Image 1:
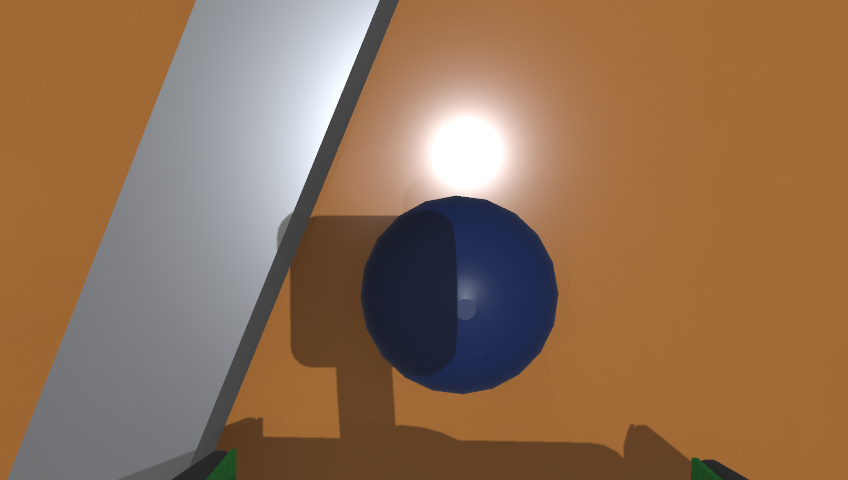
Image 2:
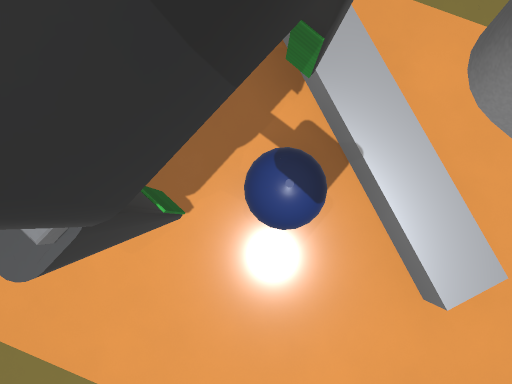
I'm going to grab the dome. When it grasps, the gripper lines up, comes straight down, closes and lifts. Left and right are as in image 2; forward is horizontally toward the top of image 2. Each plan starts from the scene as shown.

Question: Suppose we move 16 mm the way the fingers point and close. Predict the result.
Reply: The fingers miss it, and close on air.

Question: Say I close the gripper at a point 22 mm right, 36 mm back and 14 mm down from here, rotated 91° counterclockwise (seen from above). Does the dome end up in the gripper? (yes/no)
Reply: no
